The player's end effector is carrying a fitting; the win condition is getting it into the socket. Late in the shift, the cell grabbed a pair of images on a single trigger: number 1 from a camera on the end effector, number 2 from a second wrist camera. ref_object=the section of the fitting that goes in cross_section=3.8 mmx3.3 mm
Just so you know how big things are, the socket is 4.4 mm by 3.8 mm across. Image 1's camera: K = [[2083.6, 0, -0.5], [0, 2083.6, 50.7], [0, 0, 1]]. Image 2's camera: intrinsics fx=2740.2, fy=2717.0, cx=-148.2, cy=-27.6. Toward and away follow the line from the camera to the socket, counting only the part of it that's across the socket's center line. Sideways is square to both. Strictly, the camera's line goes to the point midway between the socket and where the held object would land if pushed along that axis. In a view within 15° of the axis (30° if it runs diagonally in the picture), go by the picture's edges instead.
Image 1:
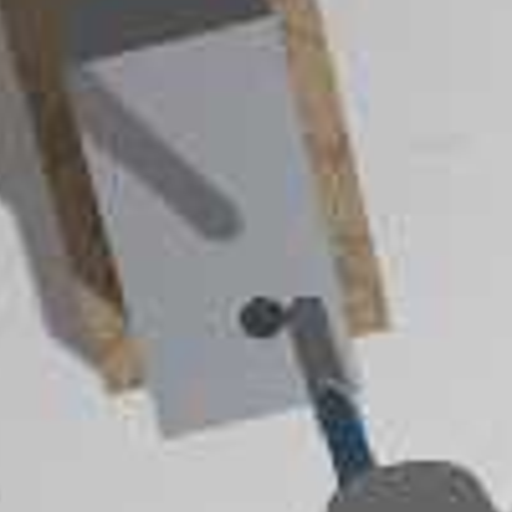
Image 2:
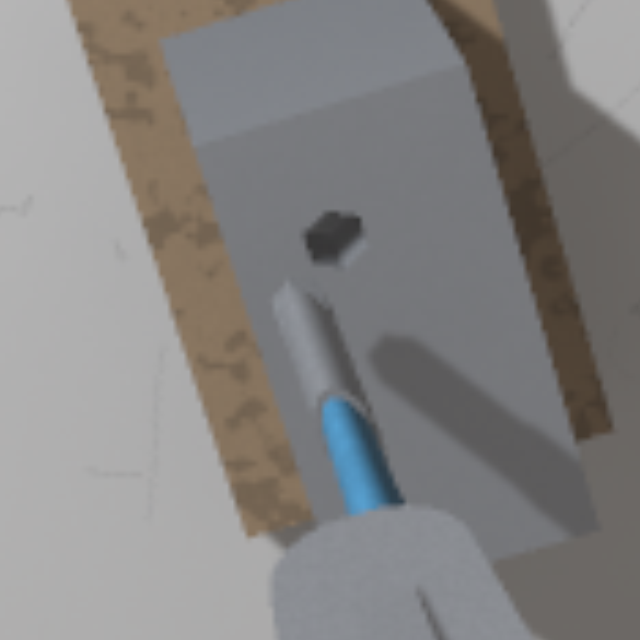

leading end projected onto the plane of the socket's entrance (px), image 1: [298, 293]
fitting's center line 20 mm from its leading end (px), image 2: [355, 450]

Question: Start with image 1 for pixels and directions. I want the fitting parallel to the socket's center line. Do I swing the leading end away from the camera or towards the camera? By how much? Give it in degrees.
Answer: 0°
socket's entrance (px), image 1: [263, 318]
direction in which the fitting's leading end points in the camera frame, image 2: [0.00, -0.31, 0.95]

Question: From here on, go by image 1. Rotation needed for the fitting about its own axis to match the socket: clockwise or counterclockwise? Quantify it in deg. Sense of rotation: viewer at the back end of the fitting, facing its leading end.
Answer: clockwise, 7°
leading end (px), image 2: [300, 301]
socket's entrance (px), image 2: [335, 239]
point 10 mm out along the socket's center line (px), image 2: [363, 305]
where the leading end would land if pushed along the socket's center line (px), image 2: [290, 275]
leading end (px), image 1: [305, 313]
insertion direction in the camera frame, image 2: [0.00, -0.31, 0.95]
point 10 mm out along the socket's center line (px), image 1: [277, 371]

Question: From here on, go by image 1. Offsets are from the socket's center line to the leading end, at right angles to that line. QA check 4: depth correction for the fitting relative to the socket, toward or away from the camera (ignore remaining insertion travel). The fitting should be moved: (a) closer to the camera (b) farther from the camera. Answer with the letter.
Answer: b

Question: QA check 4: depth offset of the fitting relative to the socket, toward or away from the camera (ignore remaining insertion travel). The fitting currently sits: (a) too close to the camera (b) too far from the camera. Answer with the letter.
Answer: a
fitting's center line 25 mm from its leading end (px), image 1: [353, 462]
